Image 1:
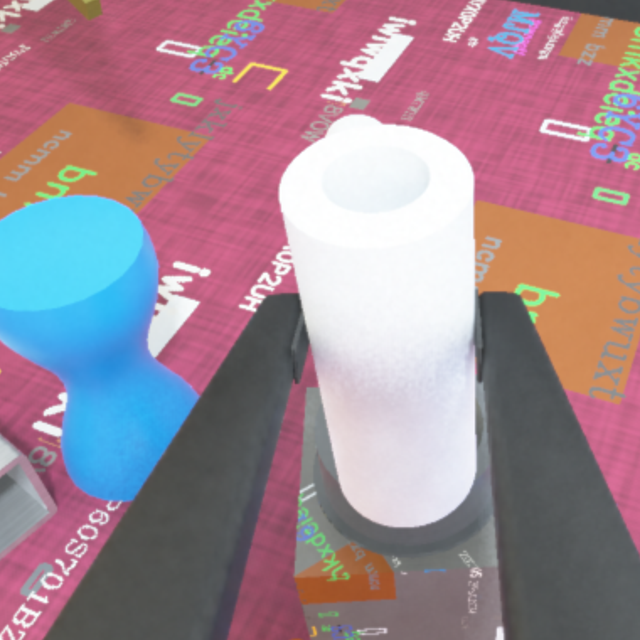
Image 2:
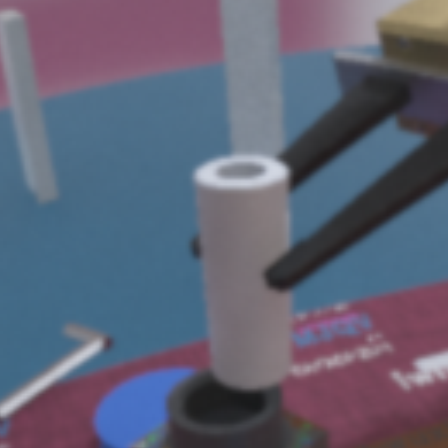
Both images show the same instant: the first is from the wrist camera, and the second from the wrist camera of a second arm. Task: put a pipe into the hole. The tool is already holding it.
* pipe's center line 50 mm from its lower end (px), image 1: (387, 282)

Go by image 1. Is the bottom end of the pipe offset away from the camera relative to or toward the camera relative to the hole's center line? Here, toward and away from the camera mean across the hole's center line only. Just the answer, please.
toward

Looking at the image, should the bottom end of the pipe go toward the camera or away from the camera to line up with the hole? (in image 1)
away
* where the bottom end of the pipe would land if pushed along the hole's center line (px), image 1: (408, 480)

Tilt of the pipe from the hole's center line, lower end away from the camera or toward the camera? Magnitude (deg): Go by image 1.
0 deg
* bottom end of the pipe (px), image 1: (407, 465)
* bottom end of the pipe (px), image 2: (252, 365)
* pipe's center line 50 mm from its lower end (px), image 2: (244, 231)
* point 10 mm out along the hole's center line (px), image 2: (221, 372)
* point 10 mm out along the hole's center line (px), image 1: (406, 393)
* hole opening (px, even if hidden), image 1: (408, 423)
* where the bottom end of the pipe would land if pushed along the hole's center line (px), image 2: (253, 378)
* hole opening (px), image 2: (223, 397)
